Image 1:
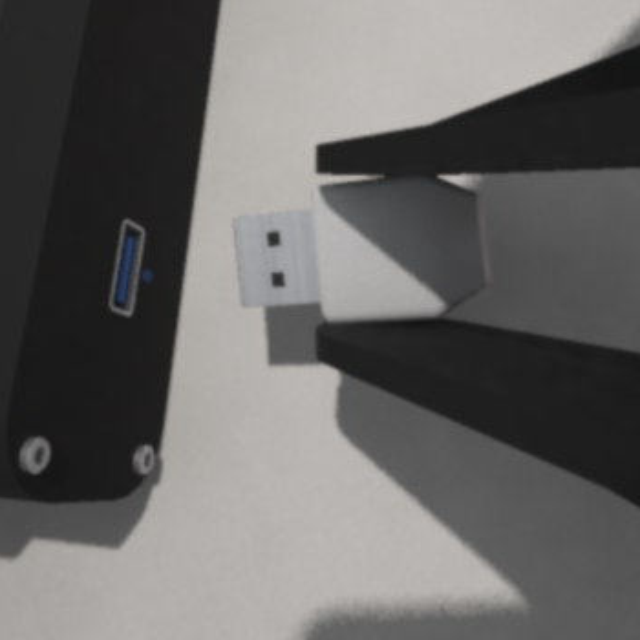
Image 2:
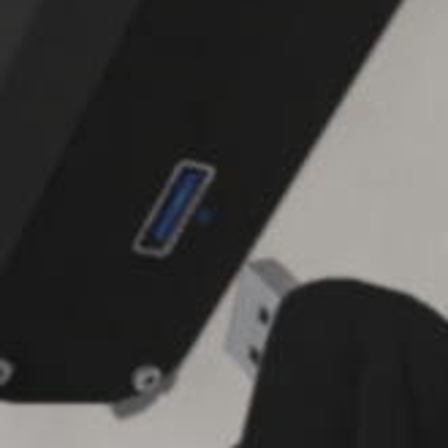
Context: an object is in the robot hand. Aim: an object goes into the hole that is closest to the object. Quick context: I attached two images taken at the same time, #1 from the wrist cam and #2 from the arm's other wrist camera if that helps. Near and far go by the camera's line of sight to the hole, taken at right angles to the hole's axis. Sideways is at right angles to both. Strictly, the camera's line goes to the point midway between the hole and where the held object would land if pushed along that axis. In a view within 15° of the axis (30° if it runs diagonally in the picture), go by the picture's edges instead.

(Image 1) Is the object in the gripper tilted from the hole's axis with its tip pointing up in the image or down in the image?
down
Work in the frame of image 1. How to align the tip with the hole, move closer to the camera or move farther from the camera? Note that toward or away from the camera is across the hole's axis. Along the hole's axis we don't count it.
farther
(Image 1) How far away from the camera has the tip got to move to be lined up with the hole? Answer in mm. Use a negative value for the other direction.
1.9
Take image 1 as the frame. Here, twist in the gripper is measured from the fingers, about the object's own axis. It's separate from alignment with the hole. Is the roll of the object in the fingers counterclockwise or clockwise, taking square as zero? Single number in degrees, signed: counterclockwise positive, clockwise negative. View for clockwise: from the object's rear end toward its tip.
0
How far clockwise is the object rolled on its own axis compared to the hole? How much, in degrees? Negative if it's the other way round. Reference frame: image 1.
-20
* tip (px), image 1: (243, 261)
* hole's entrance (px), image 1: (127, 267)
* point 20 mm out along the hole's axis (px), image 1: (254, 265)
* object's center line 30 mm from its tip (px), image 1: (466, 240)
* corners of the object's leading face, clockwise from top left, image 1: (231, 217), (246, 216), (255, 303), (240, 308)
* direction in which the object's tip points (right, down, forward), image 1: [-0.94, 0.11, 0.33]
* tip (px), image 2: (247, 303)
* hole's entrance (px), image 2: (173, 209)
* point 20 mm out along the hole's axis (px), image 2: (262, 308)
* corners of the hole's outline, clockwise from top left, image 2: (182, 163), (211, 170), (165, 252), (135, 247)
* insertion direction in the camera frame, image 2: [-0.59, -0.63, 0.51]
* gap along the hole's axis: 19.3 mm
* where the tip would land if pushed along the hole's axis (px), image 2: (161, 206)
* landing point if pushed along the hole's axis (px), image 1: (120, 263)
